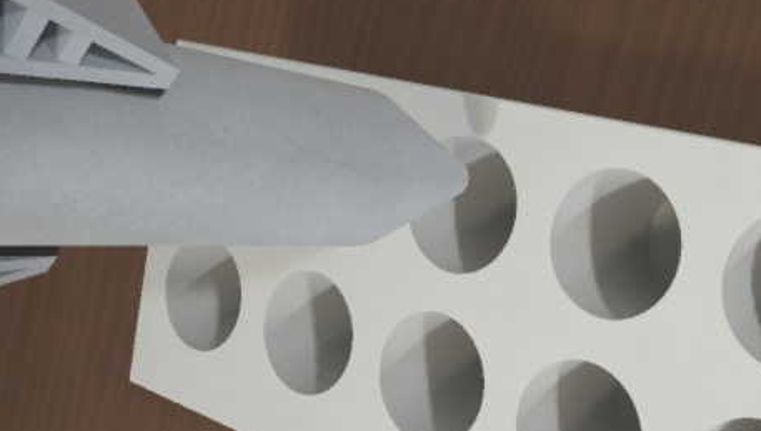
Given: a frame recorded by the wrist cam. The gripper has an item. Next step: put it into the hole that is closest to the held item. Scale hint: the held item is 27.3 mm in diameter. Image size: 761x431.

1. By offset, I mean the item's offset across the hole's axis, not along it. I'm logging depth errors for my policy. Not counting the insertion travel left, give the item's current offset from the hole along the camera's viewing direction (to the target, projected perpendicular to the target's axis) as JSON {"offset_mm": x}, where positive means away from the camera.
{"offset_mm": -5.4}
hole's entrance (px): (460, 204)
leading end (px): (455, 178)
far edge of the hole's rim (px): (407, 199)
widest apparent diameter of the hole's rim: 139 px
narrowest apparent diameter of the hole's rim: 109 px
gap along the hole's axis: 8.4 mm
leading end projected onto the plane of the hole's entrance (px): (482, 181)
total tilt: 0°
